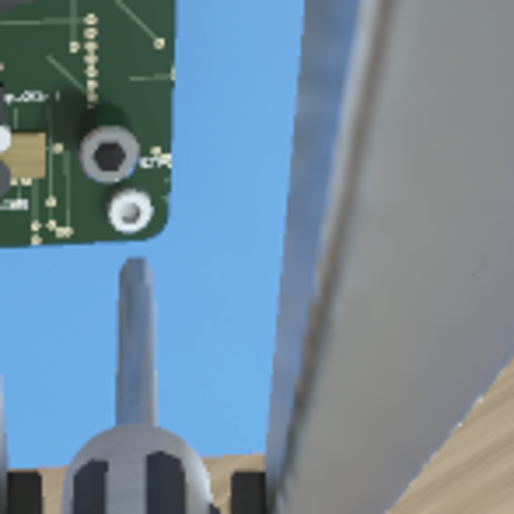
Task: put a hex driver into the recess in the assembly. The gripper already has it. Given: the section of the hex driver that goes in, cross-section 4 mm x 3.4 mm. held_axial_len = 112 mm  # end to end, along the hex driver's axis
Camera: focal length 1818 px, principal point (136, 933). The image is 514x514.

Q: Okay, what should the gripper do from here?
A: Swing the hex driver's rear end 4° to the right and 16° away from the viewer, pivoting on its tip. Then slide it straight in.
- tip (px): (136, 272)
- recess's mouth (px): (109, 156)
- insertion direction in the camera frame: [-0.13, -0.78, 0.62]
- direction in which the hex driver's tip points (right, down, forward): [0.00, -0.60, 0.80]
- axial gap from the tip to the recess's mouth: 25.4 mm
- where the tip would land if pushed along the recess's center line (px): (109, 157)
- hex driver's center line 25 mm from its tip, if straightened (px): (166, 404)
